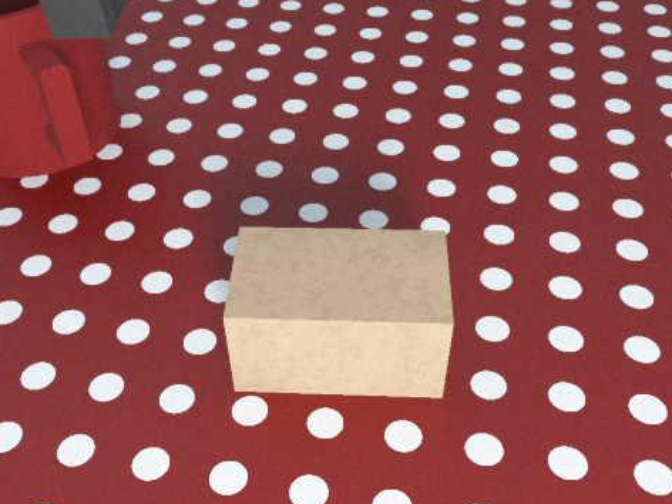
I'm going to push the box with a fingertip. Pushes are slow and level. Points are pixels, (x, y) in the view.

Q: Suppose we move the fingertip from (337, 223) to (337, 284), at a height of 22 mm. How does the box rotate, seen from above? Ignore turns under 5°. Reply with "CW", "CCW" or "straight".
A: straight
